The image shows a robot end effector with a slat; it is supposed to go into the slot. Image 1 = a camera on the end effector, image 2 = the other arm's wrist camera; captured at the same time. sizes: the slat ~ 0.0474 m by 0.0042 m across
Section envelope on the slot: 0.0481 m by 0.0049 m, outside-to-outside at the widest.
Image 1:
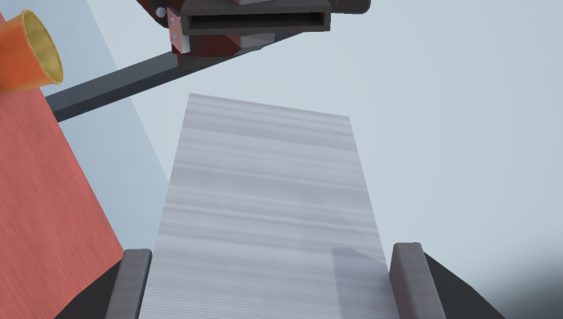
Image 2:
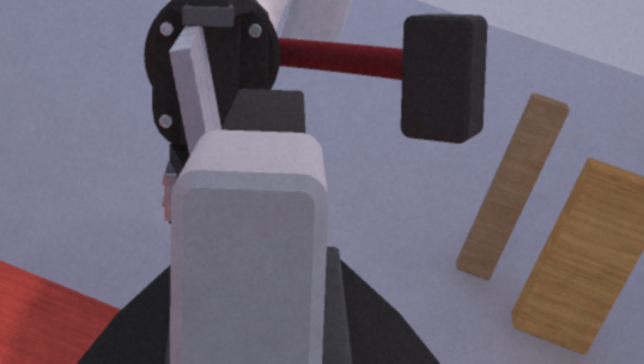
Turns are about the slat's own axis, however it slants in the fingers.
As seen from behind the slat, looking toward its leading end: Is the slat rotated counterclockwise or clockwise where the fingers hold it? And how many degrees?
clockwise, 12°

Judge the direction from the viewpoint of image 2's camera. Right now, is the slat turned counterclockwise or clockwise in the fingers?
counterclockwise

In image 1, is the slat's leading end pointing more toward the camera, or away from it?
away
